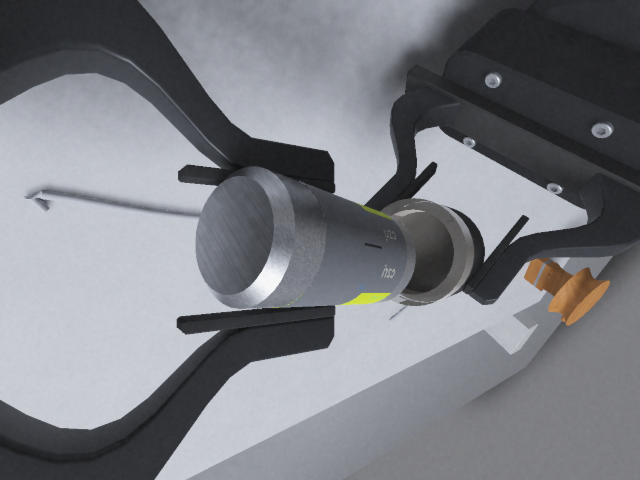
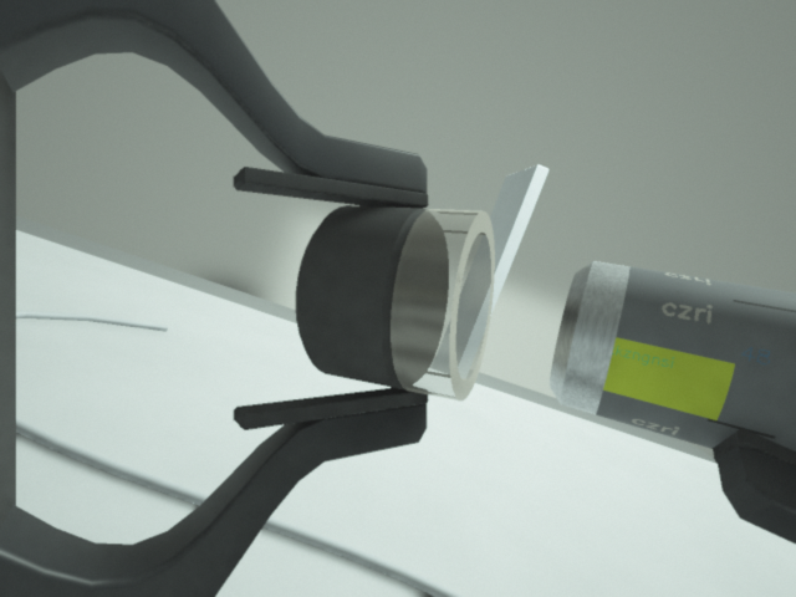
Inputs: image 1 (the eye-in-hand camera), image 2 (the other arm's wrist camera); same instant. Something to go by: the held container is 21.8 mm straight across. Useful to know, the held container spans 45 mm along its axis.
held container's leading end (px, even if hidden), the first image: [376, 258]
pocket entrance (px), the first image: [410, 251]
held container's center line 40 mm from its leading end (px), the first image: [255, 238]
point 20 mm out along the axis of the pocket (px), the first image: [377, 252]
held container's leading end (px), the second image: [563, 329]
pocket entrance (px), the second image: [475, 306]
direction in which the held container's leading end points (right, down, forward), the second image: [-0.89, -0.21, 0.41]
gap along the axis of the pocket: 12.9 mm
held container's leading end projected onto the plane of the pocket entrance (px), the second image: [478, 318]
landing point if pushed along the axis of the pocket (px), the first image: [397, 257]

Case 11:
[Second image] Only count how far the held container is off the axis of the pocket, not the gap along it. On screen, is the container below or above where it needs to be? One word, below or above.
below

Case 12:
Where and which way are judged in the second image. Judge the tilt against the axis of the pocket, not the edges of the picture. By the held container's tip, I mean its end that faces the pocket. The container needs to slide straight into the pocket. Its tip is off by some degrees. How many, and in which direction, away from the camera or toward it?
3 degrees, away from the camera.

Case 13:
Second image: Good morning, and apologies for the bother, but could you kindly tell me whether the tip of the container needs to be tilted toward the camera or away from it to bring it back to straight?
Toward

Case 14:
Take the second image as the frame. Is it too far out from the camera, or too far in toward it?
Too far out from the camera, 3.5 mm.

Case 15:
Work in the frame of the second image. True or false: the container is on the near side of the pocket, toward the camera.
False
